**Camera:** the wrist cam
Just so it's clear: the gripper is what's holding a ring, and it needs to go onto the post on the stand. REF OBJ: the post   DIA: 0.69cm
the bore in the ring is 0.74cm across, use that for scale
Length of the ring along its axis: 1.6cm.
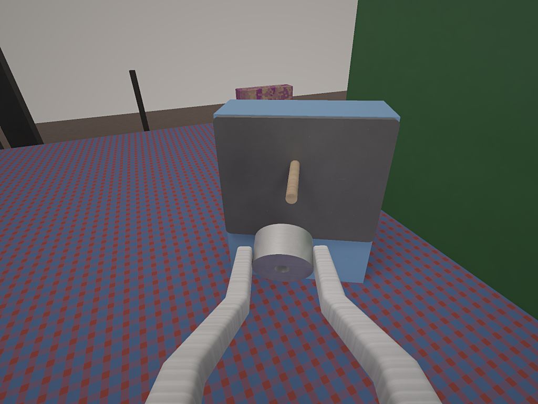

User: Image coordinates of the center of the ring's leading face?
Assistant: (283, 239)

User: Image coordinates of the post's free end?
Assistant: (291, 198)

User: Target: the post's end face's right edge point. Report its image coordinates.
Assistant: (297, 199)

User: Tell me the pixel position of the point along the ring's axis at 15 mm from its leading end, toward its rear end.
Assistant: (282, 266)

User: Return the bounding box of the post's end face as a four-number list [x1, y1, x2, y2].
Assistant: [285, 193, 297, 203]

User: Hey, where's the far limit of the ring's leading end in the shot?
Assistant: (281, 253)

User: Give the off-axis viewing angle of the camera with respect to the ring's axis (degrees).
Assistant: 59 degrees

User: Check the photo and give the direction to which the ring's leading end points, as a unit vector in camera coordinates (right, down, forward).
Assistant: [0.08, -0.78, 0.62]

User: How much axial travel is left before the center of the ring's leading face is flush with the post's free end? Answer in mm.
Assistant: 29 mm

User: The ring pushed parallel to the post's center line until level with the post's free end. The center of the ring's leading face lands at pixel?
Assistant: (287, 208)

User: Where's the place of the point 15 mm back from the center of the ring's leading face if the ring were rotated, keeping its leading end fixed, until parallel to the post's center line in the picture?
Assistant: (281, 259)

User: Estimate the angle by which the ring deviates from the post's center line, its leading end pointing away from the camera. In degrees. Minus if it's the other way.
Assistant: -20

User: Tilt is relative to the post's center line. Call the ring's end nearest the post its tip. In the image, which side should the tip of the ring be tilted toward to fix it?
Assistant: Right

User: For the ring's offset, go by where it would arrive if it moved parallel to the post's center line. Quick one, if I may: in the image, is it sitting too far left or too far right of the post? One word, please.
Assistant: left

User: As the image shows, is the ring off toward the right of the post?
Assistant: No

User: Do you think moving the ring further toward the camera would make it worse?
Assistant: No

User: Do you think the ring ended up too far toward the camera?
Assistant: No
